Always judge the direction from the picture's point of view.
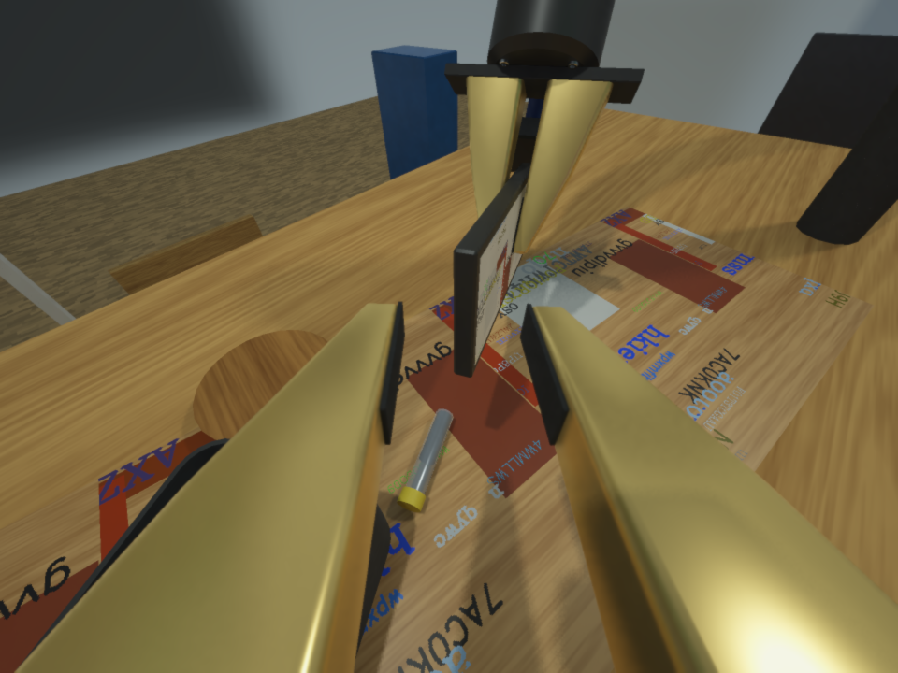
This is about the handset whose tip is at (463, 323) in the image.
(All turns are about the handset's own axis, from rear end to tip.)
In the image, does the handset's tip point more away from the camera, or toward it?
Toward
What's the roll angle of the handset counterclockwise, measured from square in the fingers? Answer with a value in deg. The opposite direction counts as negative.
2
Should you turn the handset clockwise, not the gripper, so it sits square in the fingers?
Yes
